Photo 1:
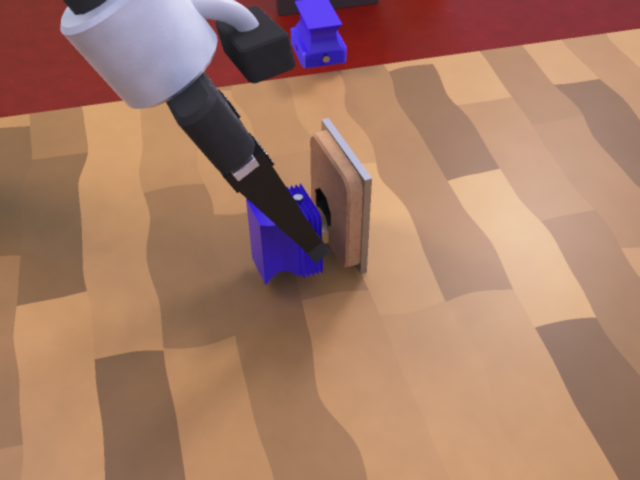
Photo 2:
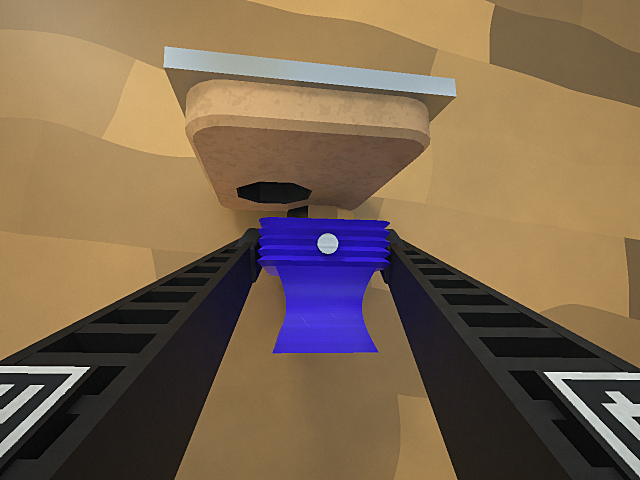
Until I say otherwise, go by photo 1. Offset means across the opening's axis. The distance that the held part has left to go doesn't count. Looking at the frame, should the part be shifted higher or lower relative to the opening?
Higher
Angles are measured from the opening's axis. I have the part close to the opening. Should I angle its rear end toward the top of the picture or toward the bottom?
Bottom
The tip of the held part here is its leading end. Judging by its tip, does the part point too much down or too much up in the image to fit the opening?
down
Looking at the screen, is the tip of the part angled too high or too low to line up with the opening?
Too low
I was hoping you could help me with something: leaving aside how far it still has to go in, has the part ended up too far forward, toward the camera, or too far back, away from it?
forward
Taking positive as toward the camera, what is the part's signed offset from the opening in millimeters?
+14 mm
